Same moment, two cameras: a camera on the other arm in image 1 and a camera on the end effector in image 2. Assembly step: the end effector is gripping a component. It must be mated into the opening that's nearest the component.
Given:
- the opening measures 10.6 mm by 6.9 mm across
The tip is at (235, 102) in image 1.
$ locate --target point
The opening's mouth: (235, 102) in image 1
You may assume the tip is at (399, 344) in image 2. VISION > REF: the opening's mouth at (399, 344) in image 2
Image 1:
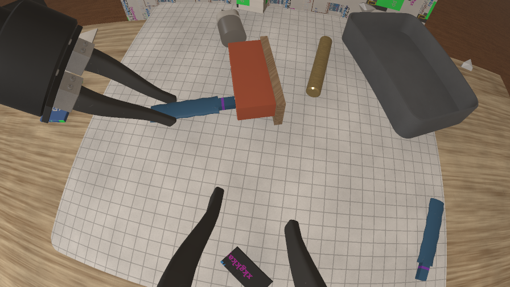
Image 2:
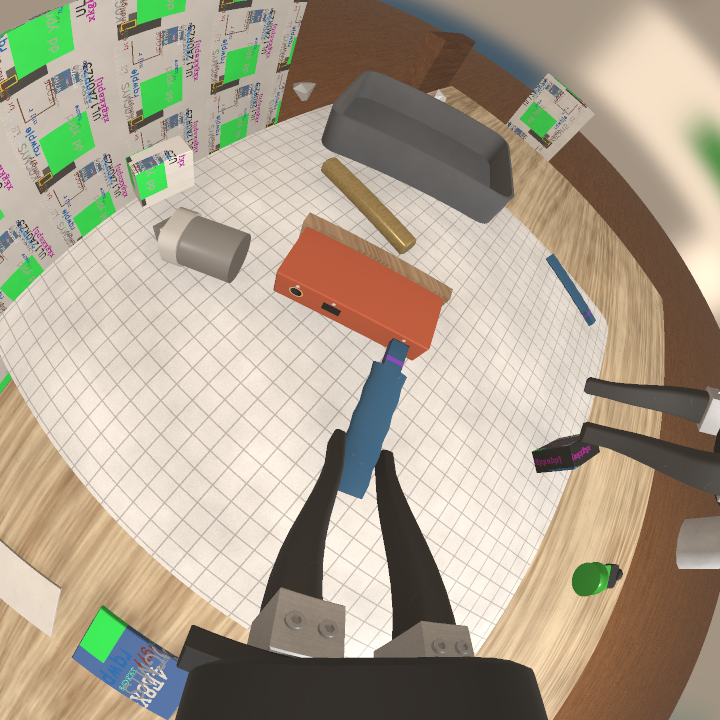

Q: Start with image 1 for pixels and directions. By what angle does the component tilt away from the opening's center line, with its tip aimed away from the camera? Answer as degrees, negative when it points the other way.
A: 0
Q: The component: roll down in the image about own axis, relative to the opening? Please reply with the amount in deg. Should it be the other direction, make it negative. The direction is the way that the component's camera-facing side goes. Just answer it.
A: 0
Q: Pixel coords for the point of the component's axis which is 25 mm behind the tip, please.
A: (209, 105)
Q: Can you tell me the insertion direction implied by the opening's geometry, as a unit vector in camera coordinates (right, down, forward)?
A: [0.99, -0.13, 0.07]
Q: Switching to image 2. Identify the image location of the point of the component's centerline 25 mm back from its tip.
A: (385, 383)
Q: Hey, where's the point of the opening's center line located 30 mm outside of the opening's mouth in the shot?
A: (382, 391)
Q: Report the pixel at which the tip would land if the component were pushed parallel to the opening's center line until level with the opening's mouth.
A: (399, 344)
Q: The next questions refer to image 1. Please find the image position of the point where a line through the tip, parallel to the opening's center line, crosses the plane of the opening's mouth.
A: (235, 102)
